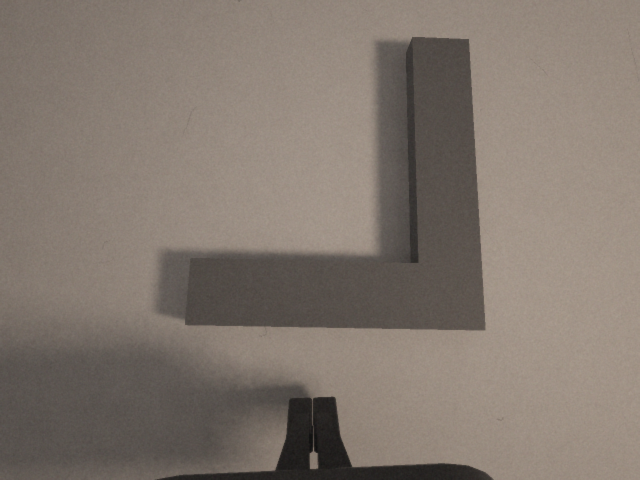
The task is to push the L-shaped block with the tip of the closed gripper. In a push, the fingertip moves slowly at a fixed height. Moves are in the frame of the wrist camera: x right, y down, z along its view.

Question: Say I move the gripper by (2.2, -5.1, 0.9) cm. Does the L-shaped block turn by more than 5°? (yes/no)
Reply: no

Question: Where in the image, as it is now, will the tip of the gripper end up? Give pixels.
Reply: (364, 278)

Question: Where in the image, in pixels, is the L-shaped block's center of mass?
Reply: (387, 223)

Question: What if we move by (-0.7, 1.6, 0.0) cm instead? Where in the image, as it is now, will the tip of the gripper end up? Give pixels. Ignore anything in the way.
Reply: (295, 443)
